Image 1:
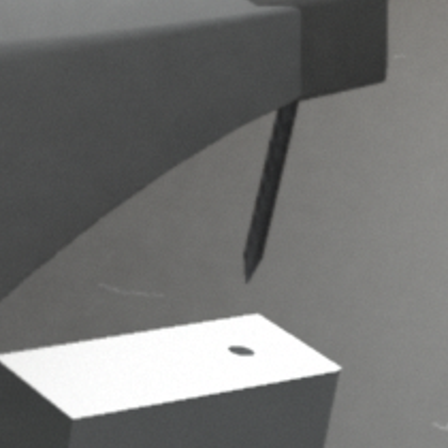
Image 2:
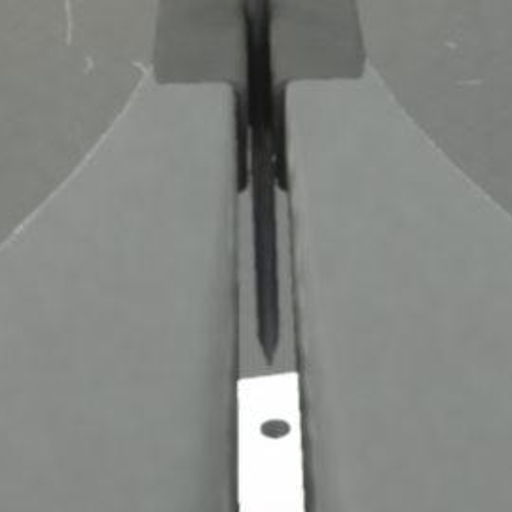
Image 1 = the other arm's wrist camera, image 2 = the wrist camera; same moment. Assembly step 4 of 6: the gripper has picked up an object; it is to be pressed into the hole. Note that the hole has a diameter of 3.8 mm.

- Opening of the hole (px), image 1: (241, 351)
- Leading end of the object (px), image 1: (246, 283)
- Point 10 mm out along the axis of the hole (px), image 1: (255, 277)
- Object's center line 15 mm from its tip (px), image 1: (273, 170)
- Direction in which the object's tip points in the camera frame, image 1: [-0.21, 0.95, 0.24]
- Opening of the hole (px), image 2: (275, 428)
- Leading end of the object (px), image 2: (269, 366)
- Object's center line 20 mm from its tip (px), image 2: (263, 200)
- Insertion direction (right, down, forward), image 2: [0.03, 0.93, 0.37]
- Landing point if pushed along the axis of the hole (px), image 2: (271, 433)
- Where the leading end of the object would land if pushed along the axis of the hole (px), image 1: (233, 350)
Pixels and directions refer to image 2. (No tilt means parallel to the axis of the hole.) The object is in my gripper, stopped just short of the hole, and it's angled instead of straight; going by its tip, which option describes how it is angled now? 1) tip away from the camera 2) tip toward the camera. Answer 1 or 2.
2
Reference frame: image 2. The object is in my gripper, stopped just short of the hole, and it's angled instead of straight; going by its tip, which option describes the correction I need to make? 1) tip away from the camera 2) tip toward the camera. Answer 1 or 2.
1
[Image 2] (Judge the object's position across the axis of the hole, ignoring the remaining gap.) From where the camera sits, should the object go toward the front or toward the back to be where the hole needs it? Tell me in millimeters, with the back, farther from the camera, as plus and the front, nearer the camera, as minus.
+0.9 mm
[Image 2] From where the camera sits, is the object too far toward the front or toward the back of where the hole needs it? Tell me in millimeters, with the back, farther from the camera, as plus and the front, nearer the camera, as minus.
-0.9 mm
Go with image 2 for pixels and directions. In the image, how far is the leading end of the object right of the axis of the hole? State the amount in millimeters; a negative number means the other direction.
-0.4
